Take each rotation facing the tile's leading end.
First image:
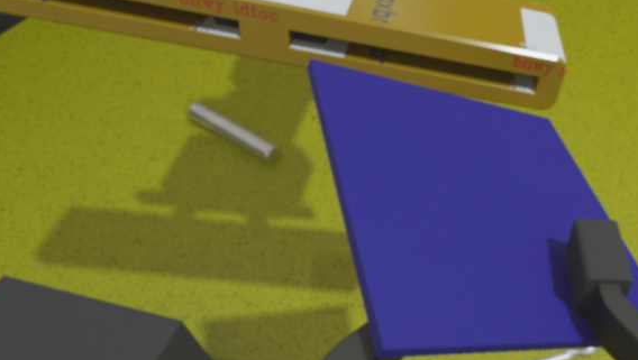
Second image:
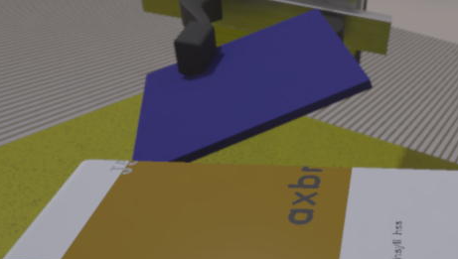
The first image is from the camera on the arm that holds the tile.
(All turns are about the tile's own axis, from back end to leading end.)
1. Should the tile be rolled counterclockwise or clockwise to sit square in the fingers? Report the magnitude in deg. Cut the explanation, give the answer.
26° clockwise
